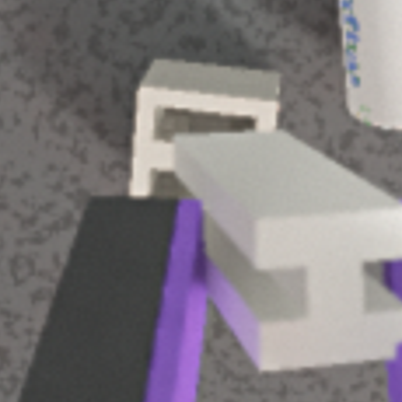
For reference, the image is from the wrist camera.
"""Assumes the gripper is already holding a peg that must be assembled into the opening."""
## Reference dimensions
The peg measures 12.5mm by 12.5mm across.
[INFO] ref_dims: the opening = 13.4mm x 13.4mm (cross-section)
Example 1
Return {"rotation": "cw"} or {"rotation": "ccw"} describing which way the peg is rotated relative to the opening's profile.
{"rotation": "ccw"}

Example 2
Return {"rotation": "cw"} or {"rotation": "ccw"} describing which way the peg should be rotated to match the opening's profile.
{"rotation": "cw"}

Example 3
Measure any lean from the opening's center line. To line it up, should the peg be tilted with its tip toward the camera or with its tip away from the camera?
Tilt it 11° with its tip toward the camera.

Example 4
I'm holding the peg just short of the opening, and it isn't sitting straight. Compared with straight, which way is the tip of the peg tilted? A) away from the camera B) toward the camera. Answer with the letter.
A

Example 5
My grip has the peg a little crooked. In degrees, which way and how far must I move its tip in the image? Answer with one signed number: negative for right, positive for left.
-13°

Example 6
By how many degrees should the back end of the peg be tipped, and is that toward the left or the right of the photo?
13°, toward the left.

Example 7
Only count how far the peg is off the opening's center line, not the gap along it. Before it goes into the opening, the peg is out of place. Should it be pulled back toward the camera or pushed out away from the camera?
Pushed out

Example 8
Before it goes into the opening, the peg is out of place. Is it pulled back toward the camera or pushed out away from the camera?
Pulled back

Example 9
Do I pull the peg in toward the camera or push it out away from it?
Push it out away from the camera, 4.4 mm.

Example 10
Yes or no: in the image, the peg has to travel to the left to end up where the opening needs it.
Yes
